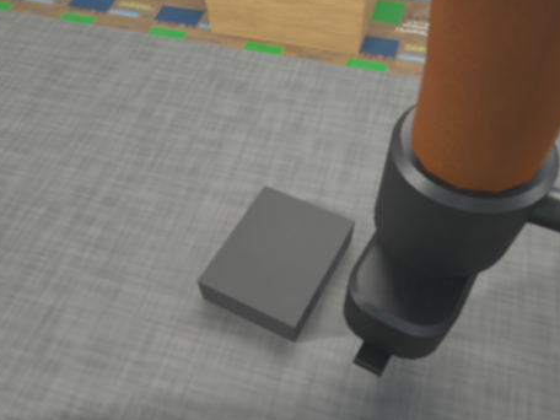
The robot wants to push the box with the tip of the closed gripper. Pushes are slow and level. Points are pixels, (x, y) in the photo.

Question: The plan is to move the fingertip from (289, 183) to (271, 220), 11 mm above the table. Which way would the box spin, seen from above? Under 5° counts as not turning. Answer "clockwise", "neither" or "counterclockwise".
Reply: counterclockwise
